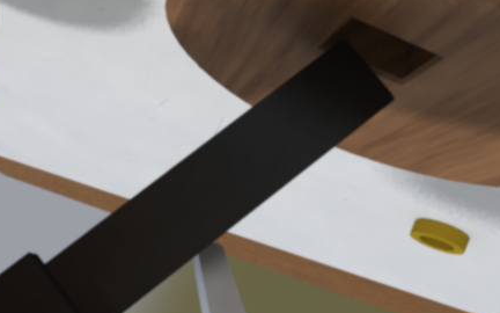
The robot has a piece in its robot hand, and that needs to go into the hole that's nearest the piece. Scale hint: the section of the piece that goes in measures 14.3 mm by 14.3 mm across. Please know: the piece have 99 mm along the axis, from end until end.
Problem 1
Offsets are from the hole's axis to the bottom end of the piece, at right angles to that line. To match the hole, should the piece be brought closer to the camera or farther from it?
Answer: Closer
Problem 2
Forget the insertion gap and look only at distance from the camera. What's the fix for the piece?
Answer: Move it toward the camera.
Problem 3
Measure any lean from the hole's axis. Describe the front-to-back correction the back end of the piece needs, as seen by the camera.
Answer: Leaning away from the camera
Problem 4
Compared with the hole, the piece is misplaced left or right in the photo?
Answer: Left
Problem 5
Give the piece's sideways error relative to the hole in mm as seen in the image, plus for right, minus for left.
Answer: -1.6 mm
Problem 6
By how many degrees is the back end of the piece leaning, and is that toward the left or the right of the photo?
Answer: 25.9°, toward the left.
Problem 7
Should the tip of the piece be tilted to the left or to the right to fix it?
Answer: The tip should be tilted to the left.
